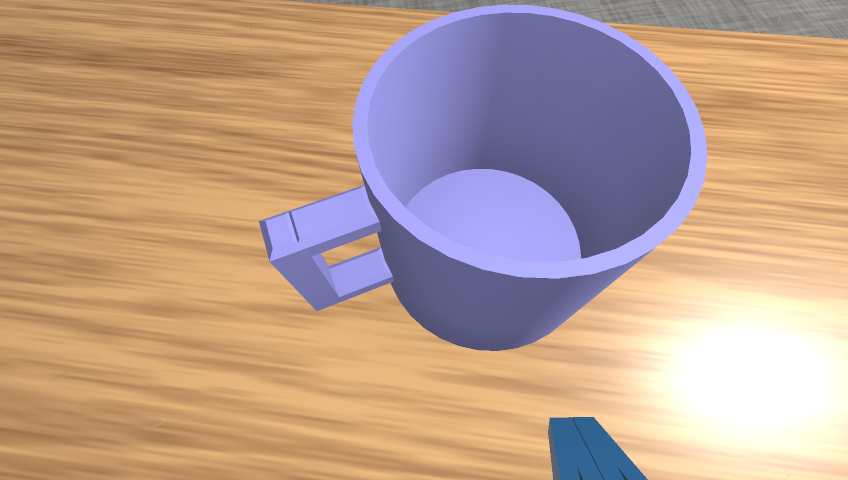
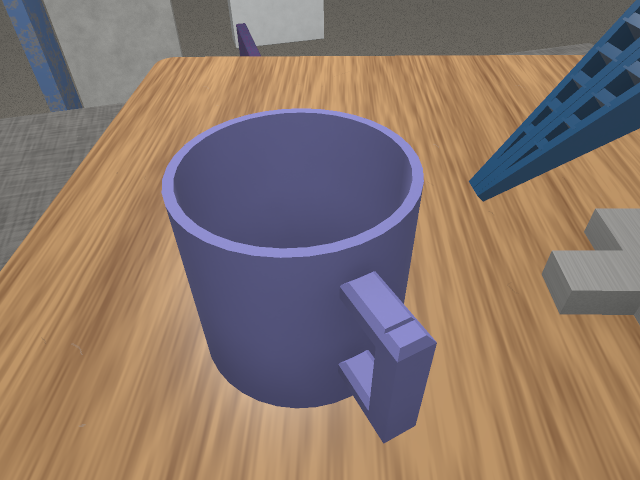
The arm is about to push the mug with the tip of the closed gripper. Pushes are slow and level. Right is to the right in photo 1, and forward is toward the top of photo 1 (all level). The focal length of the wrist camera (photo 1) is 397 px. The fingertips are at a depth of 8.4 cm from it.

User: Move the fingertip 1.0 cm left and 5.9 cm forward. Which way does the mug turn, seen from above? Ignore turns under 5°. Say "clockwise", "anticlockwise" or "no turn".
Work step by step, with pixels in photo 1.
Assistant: The push goes from [570, 424] to [499, 190].
In photo 1, it goes mostly up.
The center of mass is at [481, 216]. Projected to the push's height, it's at [491, 172].
The push's line passes through the center of mass.
Pushing up, through the center of mass, slides it with almost no turn.
Answer: no turn

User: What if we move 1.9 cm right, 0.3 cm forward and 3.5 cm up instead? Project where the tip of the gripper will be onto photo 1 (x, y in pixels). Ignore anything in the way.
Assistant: [797, 399]
